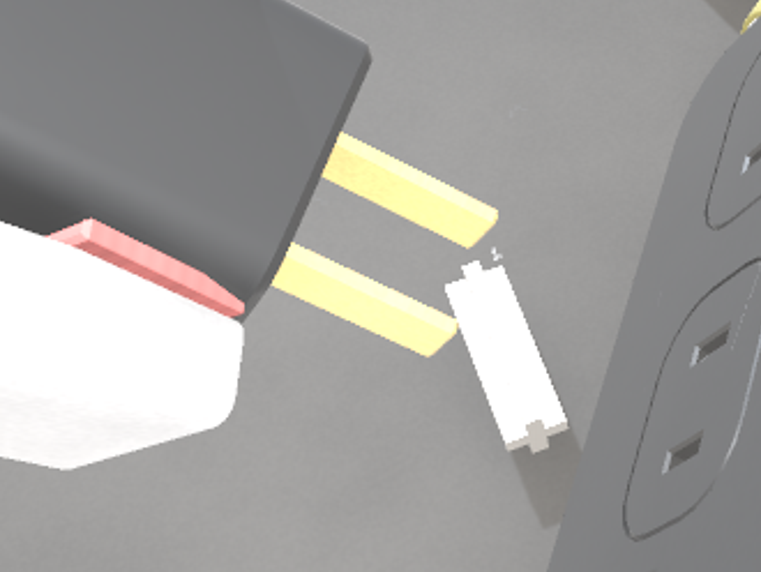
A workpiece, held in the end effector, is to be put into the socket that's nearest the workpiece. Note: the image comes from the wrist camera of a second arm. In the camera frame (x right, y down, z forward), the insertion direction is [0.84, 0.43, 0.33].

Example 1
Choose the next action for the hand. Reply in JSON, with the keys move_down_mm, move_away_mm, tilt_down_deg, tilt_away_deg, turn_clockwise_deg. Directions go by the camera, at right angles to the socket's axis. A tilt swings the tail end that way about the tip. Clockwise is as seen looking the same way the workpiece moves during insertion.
{"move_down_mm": 0.1, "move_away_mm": -0.1, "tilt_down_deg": 0, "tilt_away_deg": 0, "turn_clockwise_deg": 0}

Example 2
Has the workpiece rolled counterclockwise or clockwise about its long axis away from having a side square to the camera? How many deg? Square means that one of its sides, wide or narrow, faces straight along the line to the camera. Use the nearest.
Counterclockwise, 30°

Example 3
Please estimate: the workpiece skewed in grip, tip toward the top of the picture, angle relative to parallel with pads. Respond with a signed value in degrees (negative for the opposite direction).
-14

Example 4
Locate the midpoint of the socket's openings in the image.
(696, 397)

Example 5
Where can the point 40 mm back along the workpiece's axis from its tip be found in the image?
(55, 86)

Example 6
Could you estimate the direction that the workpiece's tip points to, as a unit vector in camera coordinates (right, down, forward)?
[0.84, 0.43, 0.34]

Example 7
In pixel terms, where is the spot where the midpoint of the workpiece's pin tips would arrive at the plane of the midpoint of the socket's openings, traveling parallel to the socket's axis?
(696, 396)

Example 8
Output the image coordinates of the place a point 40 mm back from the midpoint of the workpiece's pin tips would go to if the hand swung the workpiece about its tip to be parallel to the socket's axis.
(55, 86)
